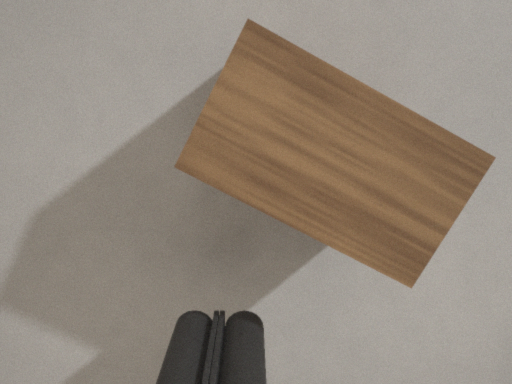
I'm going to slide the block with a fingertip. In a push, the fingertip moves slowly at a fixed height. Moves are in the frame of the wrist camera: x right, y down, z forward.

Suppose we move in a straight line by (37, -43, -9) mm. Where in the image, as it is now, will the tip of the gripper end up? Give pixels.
(338, 196)

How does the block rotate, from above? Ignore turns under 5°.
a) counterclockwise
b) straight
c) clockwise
a

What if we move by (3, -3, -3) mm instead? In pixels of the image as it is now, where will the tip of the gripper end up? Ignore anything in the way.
(228, 320)
